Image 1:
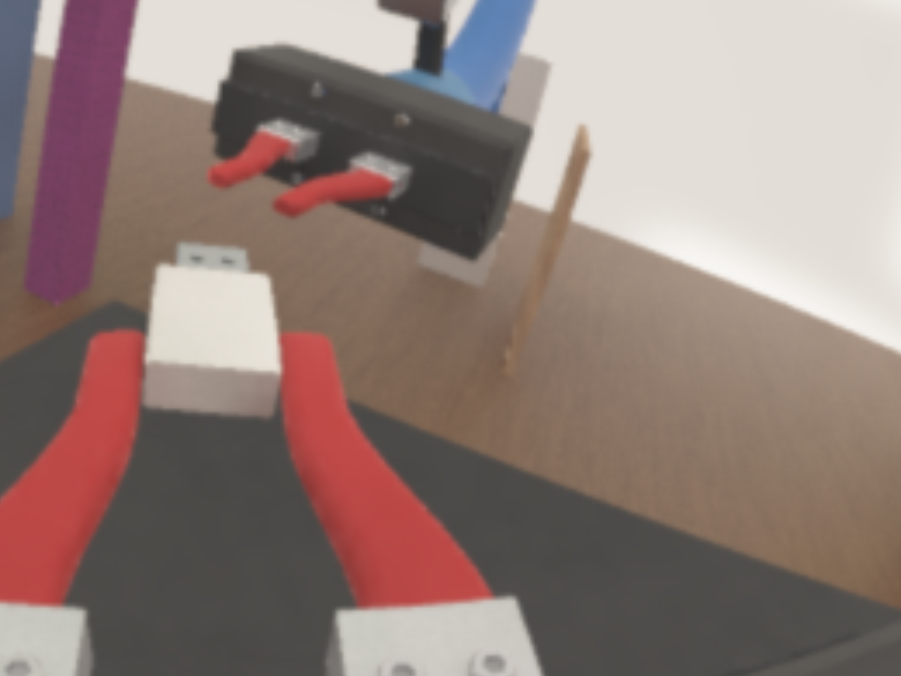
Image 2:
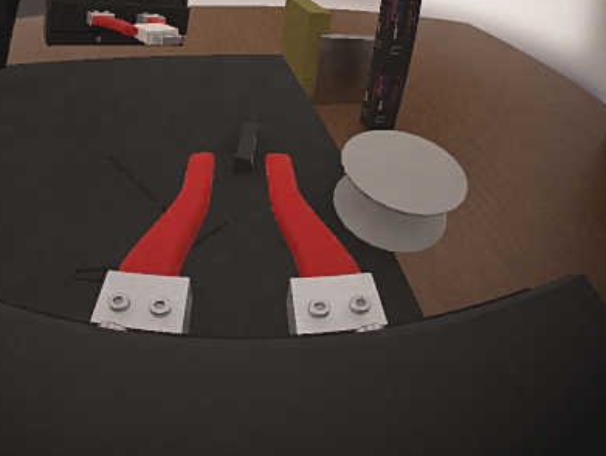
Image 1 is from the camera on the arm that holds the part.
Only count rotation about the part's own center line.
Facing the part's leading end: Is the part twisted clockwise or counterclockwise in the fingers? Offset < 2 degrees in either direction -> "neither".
counterclockwise
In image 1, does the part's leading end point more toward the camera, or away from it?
away
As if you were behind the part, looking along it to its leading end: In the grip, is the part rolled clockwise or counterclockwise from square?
clockwise
